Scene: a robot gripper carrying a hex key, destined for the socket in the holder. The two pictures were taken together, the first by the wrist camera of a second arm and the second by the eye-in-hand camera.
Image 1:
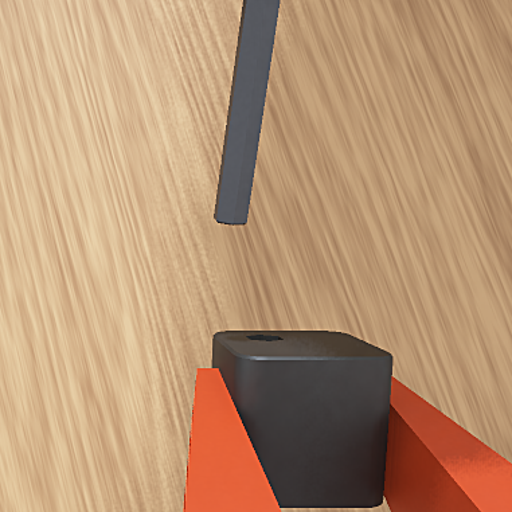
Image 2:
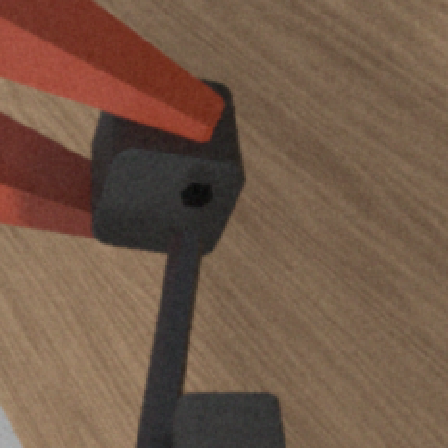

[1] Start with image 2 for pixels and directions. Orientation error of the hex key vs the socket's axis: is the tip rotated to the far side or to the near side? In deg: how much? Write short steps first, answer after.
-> If it were straight, the hex key would be seen about 46° from end-on
It's seen about 47° from end-on
Its tail end leans 47 - 46 = 1° to the far side, so its tip points to the near side
=> 1° to the near side
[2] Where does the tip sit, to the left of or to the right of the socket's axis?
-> Left
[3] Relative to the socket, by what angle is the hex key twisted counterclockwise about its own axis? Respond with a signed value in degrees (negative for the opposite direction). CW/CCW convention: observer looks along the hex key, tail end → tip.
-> -1
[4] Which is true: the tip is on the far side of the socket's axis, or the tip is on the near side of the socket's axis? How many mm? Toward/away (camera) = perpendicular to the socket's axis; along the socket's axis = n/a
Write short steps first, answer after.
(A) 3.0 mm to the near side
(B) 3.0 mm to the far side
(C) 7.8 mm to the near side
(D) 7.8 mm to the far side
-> Image 2: tip at (187, 239), socket at (196, 195)
Image 1: tip at (229, 222), socket at (264, 337)
Let g be the gap along the axis, d the offset away from image 2's camera, and s the offset to the right in image 2
s ≈ -2.0 mm
In image 2 it looks 5.6 mm out along the axis: 0.69 g + 0.73 d + 0.01 s = 5.6
In image 1 it looks 15.2 mm out along the axis: 0.99 g + 0.1 d + 0.14 s = 15.2
Solving: g = 16.4 mm, d = -7.8 mm
=> C
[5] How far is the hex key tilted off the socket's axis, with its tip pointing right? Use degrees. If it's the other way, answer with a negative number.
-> 11
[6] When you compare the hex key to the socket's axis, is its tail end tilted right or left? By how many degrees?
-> 11° left
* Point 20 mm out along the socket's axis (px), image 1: (270, 196)
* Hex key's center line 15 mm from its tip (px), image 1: (246, 106)
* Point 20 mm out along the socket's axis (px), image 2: (207, 295)
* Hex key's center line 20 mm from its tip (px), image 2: (168, 359)
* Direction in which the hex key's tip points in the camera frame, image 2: [0.18, -0.79, 0.59]
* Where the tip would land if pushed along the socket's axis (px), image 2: (179, 157)
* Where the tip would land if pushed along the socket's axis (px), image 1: (225, 343)
